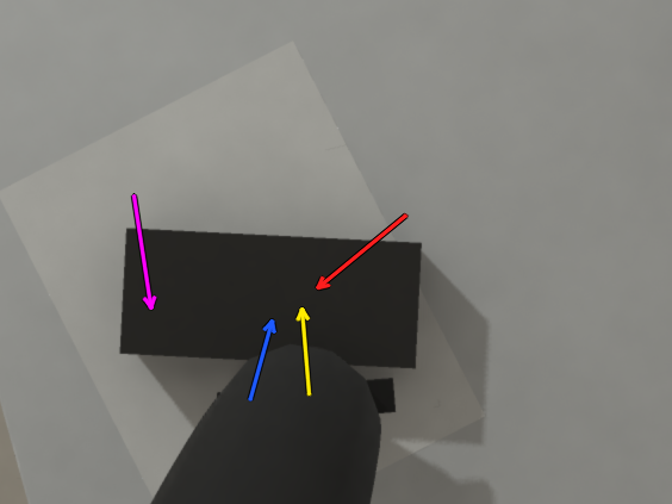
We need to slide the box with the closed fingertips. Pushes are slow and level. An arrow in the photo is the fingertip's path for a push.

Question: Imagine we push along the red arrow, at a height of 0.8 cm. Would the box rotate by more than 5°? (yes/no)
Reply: yes
